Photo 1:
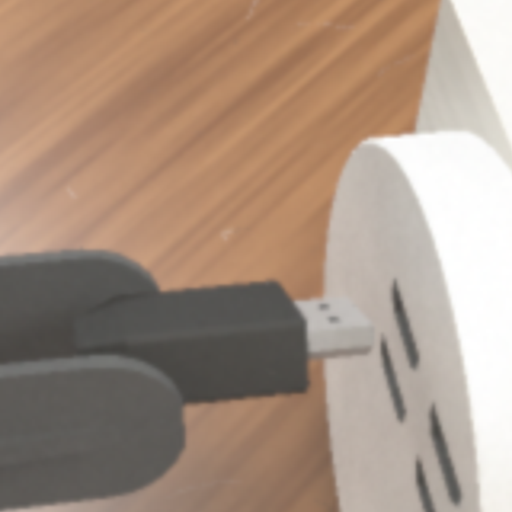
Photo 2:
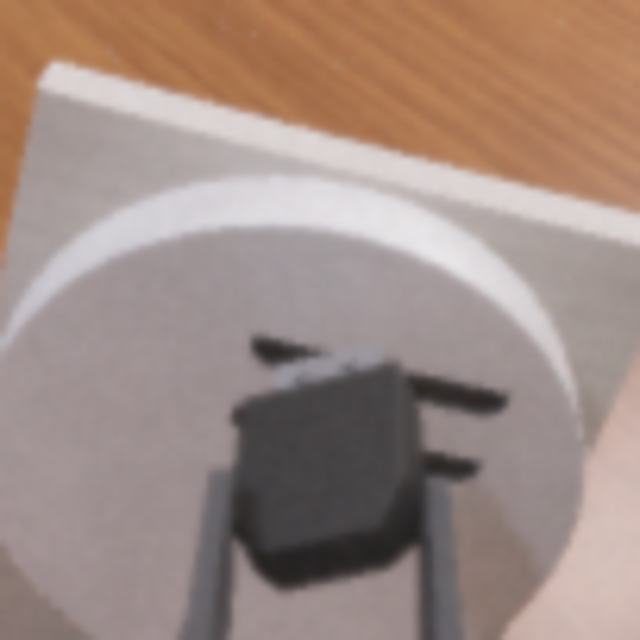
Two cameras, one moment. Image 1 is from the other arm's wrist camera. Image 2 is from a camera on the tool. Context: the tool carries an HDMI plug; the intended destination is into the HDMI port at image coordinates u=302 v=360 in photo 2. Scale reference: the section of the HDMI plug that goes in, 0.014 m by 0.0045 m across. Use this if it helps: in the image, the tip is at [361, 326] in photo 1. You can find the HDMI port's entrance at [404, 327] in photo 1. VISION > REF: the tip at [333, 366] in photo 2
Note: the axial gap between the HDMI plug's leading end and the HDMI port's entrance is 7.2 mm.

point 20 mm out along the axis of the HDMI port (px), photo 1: [259, 342]
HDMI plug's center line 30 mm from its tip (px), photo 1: [133, 349]
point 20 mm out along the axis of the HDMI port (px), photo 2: [296, 451]
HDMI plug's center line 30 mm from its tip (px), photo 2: [327, 518]
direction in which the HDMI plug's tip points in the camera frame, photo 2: [-0.02, -0.35, 0.94]
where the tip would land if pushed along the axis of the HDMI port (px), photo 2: [334, 336]
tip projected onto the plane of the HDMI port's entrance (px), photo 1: [415, 320]
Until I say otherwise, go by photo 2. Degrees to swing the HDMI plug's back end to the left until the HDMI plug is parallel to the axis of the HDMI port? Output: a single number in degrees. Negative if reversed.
0
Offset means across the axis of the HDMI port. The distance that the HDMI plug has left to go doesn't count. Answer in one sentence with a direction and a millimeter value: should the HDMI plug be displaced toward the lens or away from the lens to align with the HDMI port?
It should be displaced 4 mm away from the lens.
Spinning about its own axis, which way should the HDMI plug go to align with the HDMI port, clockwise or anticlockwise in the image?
It should go clockwise.
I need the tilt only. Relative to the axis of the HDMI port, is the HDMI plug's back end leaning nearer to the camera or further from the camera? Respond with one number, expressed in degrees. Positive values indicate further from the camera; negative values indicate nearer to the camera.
0
